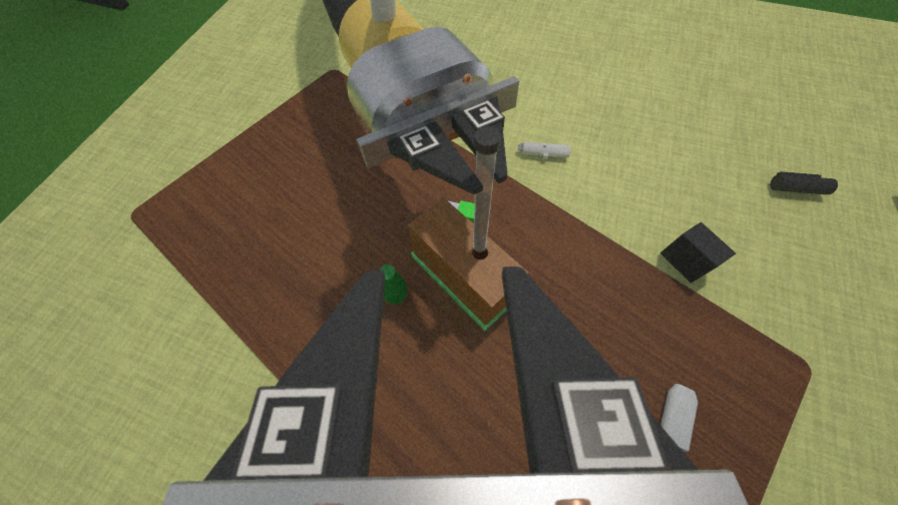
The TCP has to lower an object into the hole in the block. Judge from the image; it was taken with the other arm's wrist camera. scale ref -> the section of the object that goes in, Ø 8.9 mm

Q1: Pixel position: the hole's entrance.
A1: (480, 252)
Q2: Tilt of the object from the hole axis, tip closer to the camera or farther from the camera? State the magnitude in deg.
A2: Closer, 0.3°
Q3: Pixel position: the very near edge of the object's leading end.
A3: (478, 251)
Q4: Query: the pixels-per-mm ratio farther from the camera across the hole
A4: 1.3
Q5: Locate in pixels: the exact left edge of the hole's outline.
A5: (472, 251)
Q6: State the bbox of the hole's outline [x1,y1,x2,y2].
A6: [472, 245, 488, 259]
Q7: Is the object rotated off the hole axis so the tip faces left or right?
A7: Right
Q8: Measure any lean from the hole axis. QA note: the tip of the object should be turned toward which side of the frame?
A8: Left
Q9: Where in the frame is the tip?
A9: (479, 246)
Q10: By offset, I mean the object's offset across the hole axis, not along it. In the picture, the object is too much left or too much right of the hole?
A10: Too much left
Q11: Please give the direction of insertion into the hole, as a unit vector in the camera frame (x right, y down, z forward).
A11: [0.03, 0.44, 0.90]
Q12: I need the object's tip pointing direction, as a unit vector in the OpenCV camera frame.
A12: [0.07, 0.45, 0.89]
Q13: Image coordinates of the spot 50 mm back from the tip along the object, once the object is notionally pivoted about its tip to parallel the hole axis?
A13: (486, 205)
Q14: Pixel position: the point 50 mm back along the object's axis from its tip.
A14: (482, 204)
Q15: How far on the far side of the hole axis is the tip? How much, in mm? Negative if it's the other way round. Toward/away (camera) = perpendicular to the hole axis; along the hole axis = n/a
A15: 2.5
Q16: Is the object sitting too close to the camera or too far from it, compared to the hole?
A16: Too far
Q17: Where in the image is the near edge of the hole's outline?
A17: (479, 259)
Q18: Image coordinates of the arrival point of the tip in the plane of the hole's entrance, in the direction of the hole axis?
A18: (479, 249)
